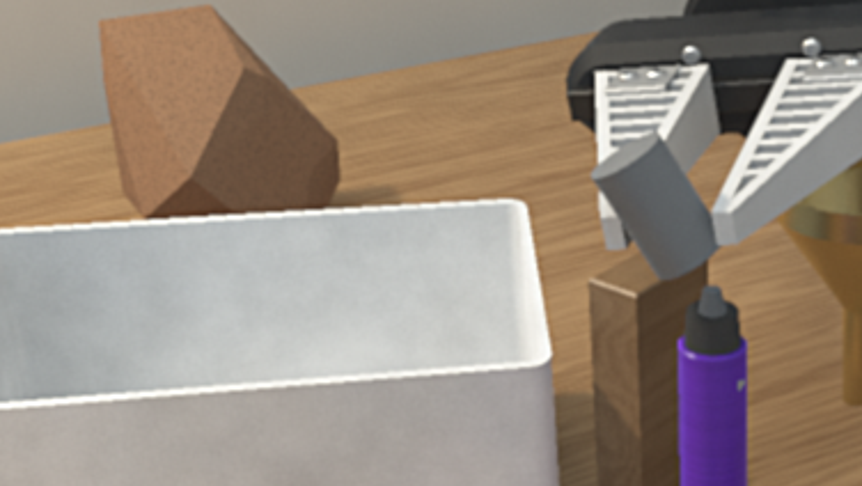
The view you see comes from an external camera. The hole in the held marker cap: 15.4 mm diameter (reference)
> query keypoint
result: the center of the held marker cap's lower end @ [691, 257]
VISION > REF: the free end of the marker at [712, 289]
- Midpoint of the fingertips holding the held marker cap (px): [668, 230]
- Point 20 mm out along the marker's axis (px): [711, 215]
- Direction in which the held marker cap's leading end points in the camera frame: [0.49, 0.78, 0.40]
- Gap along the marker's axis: 16 mm
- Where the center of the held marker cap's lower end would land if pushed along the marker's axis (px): [692, 319]
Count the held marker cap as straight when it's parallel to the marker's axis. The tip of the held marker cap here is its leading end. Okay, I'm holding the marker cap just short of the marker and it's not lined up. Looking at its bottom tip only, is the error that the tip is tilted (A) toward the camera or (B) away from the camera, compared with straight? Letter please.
A
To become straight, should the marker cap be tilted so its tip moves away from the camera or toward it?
It should be tilted so its tip moves away from the camera.
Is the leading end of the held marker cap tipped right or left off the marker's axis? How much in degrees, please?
31° right
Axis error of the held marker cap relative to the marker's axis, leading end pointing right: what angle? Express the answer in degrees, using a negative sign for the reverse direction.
+31
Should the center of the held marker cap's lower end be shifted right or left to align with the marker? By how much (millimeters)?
5 mm right
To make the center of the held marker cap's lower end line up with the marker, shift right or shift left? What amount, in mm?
5 mm right
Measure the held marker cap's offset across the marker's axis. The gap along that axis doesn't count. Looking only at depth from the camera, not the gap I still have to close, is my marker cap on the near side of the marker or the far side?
It's on the near side.
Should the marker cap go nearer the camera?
No
